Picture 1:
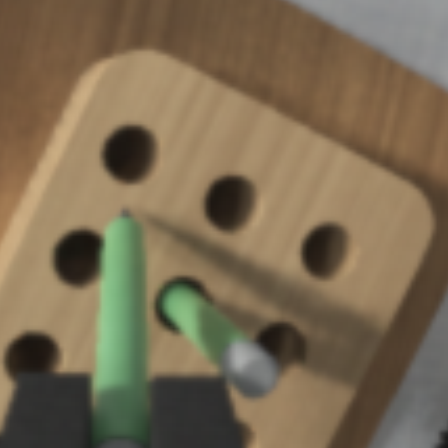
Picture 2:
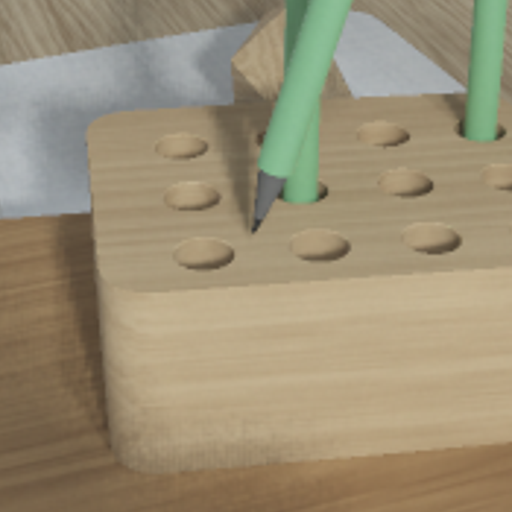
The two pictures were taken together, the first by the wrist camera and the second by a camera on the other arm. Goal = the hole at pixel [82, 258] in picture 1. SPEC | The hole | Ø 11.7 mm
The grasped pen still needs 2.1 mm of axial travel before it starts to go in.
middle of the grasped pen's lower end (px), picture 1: (125, 208)
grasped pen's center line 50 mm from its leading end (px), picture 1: (123, 319)
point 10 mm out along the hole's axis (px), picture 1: (87, 266)
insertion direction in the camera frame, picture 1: [-0.14, -0.19, 0.97]
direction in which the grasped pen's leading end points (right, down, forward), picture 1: [0.01, -0.42, 0.91]
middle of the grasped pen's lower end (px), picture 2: (253, 232)
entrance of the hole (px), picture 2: (319, 245)
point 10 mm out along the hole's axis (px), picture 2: (320, 200)
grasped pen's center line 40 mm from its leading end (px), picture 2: (315, 48)
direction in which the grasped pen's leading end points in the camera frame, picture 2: [-0.27, 0.80, 0.54]
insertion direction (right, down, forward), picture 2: [0.01, 0.82, 0.57]
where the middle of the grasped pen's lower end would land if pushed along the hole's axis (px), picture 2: (253, 241)
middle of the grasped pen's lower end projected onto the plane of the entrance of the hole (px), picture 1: (123, 207)
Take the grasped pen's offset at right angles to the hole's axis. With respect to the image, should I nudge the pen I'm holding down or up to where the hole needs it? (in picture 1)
down
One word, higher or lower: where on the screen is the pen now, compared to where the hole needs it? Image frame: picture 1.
higher
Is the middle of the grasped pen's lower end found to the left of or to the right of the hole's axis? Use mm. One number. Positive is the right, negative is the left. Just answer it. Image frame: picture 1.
8.1
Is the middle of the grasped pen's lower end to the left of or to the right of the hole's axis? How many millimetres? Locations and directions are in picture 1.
right, 8.1 mm
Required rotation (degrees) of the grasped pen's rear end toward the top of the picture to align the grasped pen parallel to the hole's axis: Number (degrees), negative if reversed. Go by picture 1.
14
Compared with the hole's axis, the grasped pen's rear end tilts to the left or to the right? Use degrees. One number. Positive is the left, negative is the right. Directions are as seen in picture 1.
8
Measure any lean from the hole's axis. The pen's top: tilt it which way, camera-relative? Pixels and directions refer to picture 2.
Toward the camera.
